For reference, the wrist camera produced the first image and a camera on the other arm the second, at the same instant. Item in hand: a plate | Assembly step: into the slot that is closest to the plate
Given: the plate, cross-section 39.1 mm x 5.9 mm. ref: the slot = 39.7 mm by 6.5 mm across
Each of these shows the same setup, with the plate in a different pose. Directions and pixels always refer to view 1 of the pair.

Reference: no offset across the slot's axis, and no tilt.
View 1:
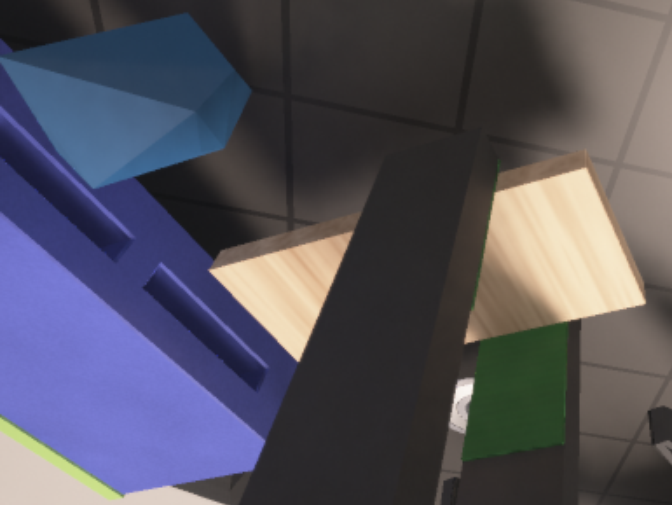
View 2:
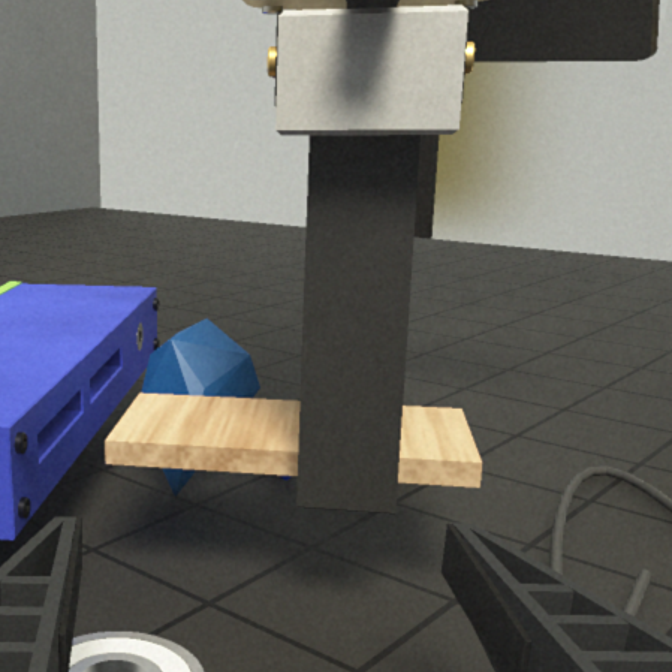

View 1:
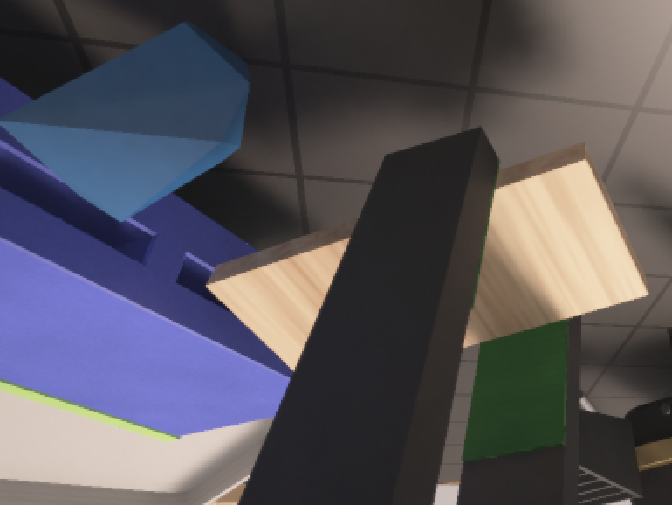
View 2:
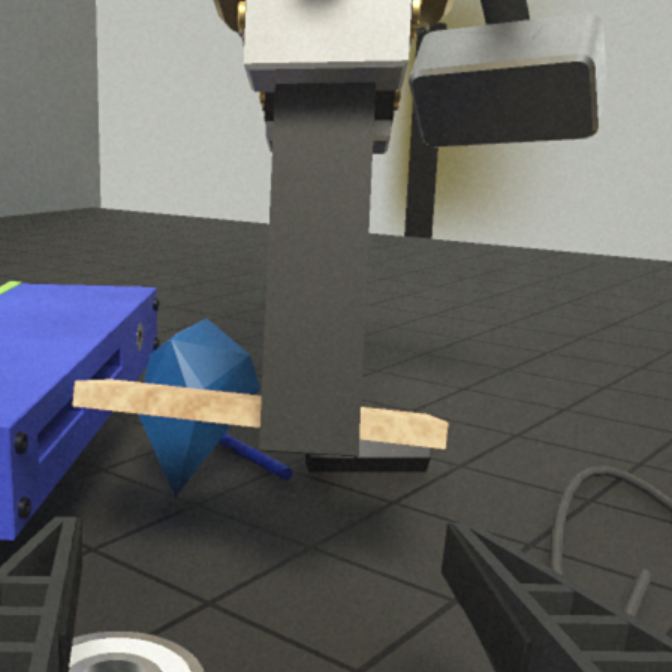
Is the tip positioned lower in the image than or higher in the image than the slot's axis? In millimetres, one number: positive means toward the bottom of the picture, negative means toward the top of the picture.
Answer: 7.1
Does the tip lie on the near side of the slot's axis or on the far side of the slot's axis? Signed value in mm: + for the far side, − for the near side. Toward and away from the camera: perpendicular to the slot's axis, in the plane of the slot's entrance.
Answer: -4.9
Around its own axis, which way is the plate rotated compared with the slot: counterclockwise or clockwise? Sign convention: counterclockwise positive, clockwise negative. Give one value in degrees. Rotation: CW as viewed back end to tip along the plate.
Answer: -15
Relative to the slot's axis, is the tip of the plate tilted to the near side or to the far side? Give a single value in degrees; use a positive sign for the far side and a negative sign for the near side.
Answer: -2
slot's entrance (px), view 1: x=247, y=304

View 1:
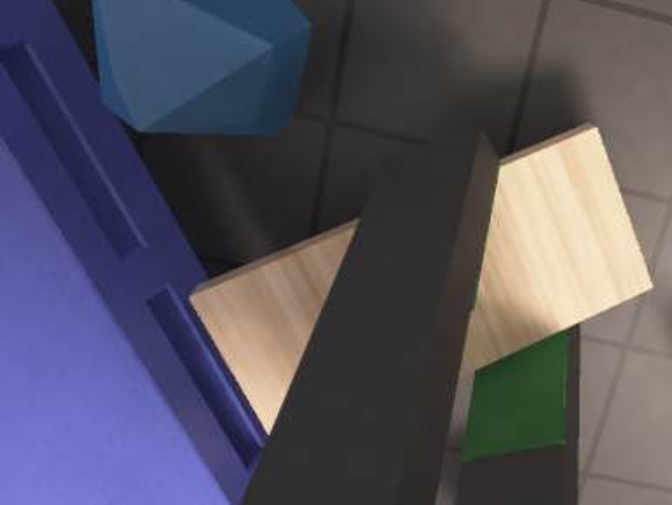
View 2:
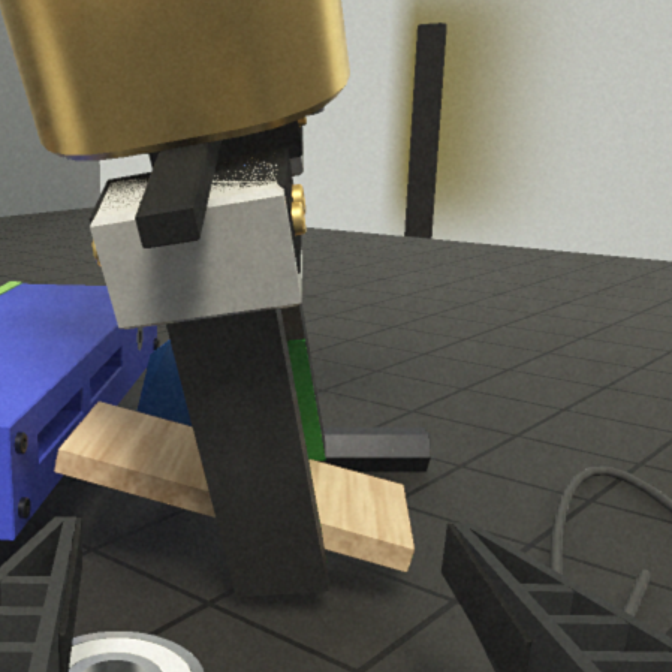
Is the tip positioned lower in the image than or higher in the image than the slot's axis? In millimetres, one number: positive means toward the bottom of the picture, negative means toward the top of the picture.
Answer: 0.9
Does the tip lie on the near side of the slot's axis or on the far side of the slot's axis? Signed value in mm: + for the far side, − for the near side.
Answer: 2.8
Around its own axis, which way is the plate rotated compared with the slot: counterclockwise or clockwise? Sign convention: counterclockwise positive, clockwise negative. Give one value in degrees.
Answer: 0
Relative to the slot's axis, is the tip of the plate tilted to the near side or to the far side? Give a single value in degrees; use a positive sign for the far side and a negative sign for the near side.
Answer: -12
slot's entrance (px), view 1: x=209, y=379

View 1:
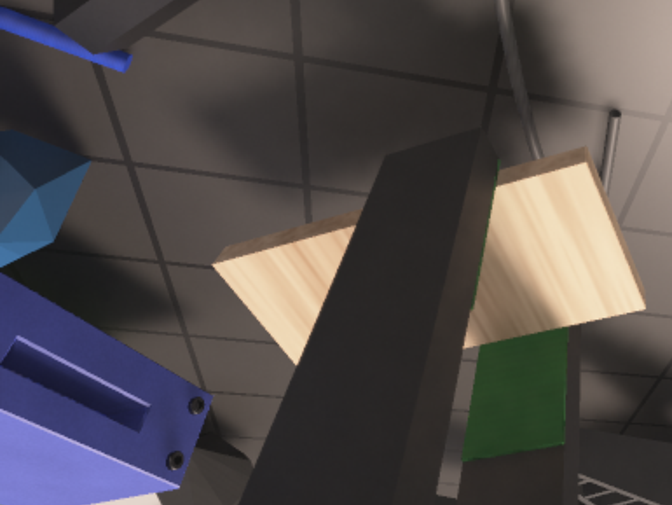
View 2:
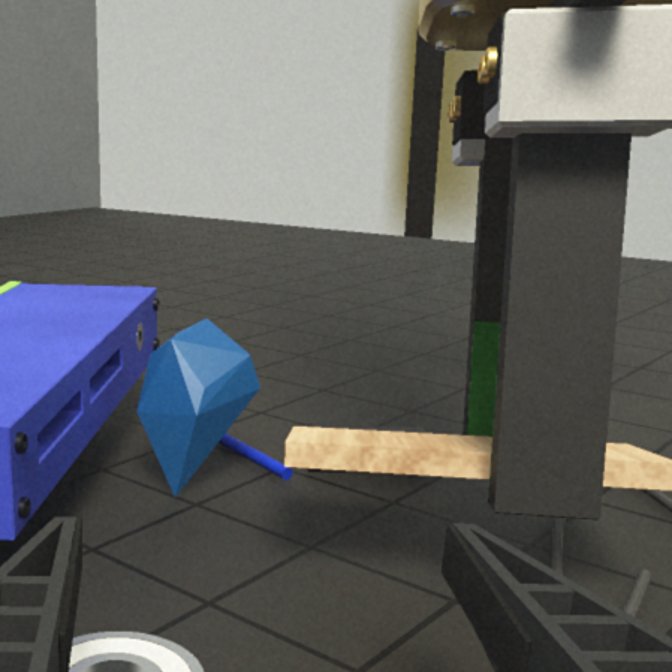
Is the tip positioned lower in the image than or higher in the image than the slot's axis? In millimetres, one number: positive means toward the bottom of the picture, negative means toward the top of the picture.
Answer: -5.8
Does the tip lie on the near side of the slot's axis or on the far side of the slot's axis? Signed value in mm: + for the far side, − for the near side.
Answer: -0.9
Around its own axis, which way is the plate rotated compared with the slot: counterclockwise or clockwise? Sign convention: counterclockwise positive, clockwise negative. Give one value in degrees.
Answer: -13
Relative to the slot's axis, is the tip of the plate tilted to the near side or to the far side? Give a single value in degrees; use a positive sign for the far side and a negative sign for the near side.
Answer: 0
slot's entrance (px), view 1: x=82, y=387

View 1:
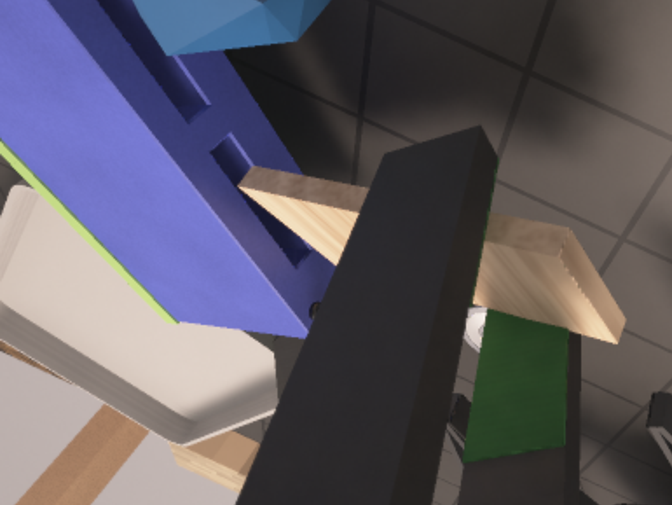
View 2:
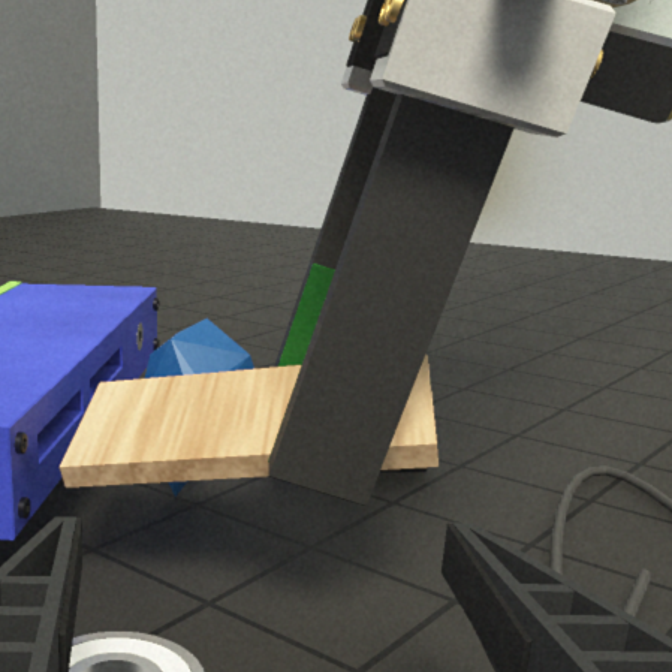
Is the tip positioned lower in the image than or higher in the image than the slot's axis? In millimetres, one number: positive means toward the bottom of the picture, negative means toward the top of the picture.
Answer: 3.3
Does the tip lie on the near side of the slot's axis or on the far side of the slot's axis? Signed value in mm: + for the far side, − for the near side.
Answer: 4.0
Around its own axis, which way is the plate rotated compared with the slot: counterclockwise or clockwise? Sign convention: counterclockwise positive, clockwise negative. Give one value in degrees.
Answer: 14
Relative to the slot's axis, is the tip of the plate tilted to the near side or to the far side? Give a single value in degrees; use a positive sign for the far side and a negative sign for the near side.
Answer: 4
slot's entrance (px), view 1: x=265, y=205

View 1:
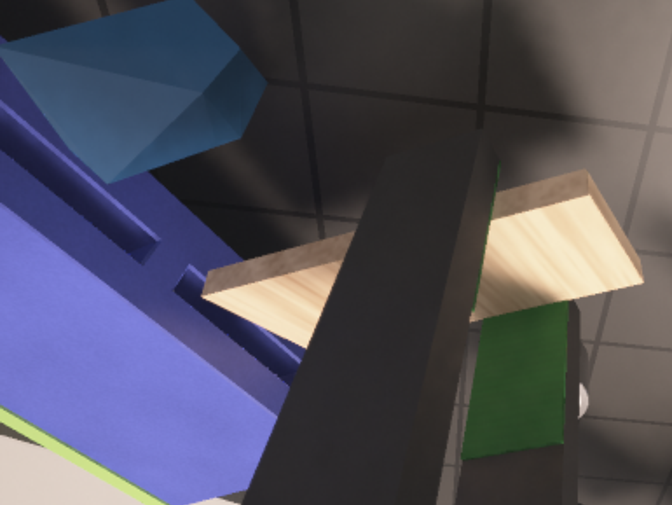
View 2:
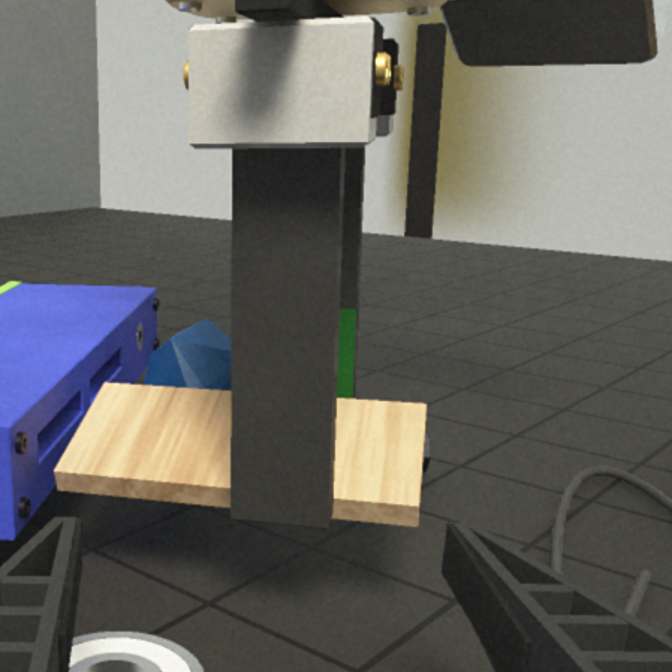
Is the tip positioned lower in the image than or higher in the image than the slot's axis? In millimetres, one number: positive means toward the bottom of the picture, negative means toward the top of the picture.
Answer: -1.7
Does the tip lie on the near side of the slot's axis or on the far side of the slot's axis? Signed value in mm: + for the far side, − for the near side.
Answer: 2.0
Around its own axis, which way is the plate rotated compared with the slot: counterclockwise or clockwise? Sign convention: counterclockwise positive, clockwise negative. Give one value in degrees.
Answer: 17
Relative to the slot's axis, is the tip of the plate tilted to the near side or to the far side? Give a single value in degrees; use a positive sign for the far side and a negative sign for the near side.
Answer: -3
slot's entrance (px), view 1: x=247, y=332
